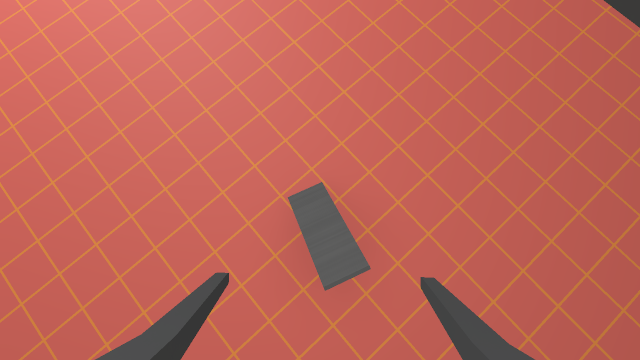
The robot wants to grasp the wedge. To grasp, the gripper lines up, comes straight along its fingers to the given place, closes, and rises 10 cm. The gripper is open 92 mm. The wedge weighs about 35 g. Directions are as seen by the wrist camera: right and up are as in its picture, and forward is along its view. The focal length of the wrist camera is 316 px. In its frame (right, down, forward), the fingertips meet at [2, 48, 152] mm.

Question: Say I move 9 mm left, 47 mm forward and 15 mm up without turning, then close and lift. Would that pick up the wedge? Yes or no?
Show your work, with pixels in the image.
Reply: Open fingertips: [236, 230] and [382, 233]
Their height above the table: 9 mm
Way in: clear.
The fingers overlap it by 39 mm from their tips.
Width at the pads: 28 mm
Once gripped, the pads press on it about 15° from head-on.
Weight: about 35 g
Center of mass: [329, 242]
The pads can hold that.
Answer: Yes

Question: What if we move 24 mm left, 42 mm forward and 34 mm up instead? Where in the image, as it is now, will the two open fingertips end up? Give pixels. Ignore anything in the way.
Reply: [210, 200] and [360, 203]

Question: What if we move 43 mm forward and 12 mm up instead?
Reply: [249, 237] and [398, 240]
